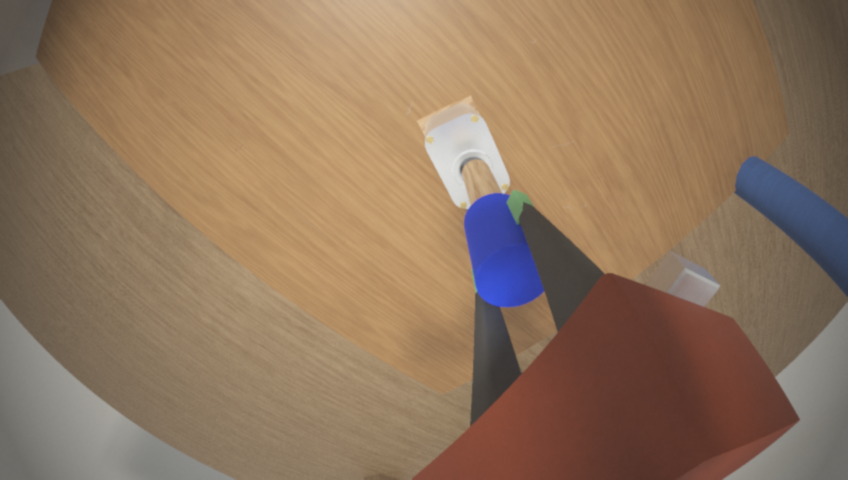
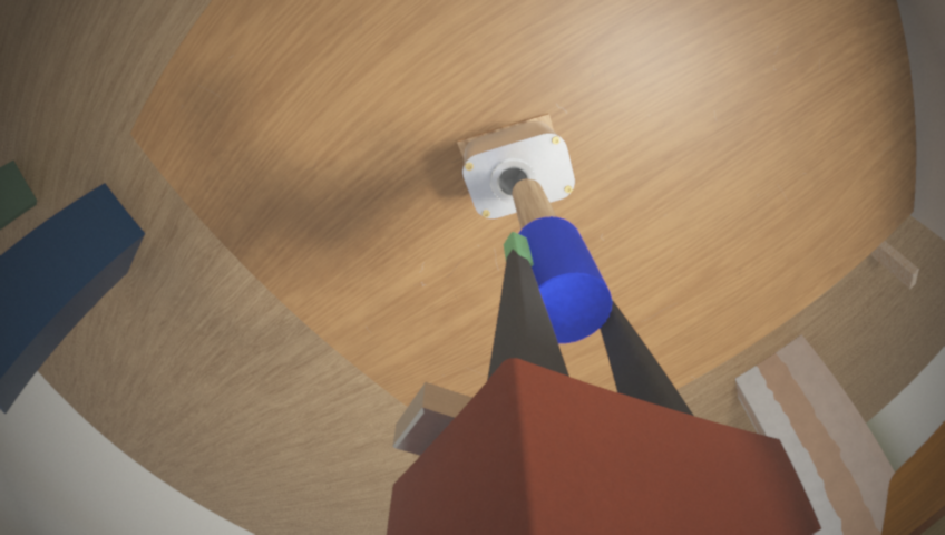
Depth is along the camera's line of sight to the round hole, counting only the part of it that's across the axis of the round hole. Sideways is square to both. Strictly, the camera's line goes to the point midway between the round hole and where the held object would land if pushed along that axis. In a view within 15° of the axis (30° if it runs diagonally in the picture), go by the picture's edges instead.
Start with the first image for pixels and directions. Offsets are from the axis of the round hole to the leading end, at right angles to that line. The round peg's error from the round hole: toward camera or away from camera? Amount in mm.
Toward camera, 5.9 mm.
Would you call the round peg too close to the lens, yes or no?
Yes
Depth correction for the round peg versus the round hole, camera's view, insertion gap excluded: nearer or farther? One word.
farther
